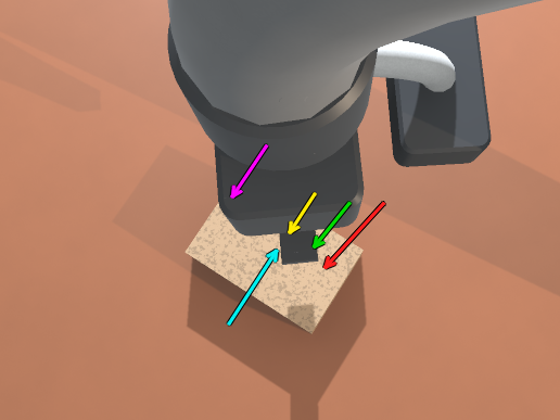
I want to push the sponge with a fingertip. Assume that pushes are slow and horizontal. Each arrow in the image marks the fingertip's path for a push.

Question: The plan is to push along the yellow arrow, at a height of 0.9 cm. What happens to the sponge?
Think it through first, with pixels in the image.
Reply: The push goes from [314, 194] to [290, 232].
In the image, it goes mostly down.
The center of mass is at [275, 253].
The push's line passes through the center of mass.
Pushing down, through the center of mass, slides it with almost no turn.
Answer: It slides along with almost no turn.
